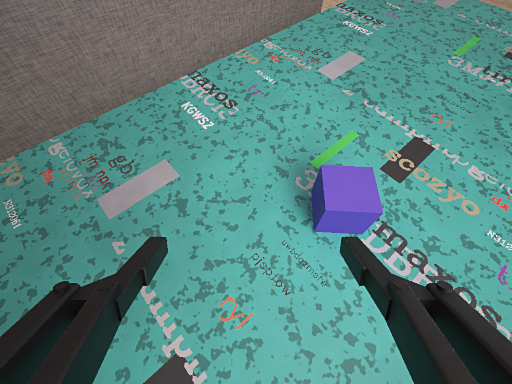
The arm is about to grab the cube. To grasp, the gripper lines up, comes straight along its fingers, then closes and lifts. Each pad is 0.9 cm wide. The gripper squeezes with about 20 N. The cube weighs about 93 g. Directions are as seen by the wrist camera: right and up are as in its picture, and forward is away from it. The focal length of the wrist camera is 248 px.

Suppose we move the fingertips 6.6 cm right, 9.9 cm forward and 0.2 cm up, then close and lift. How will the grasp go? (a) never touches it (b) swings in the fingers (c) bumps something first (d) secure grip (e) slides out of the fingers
e

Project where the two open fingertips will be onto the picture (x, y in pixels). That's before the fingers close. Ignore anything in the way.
(279, 219) and (375, 219)
